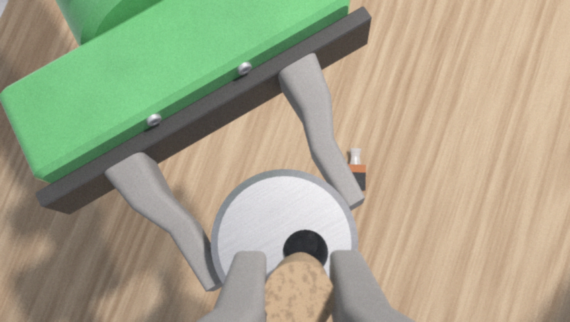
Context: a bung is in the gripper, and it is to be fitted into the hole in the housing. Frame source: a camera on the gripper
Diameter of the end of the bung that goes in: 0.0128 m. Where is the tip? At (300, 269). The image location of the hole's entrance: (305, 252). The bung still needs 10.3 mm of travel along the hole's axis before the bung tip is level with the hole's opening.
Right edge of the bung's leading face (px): (318, 270)
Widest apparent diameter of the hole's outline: 46 px
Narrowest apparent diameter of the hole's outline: 45 px
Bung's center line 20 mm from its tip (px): (299, 280)
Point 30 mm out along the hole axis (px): (311, 262)
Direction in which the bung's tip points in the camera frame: [0.05, 0.09, 0.99]
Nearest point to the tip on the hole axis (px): (307, 255)
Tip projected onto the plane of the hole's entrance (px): (299, 265)
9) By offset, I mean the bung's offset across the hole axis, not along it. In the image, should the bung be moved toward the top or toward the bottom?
Top
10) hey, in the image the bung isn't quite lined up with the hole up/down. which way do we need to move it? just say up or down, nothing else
up
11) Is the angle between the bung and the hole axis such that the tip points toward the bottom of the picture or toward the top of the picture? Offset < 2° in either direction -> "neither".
neither
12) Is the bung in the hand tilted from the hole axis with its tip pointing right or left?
Right
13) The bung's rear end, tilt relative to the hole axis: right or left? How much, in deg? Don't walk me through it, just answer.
Left, 2.6°
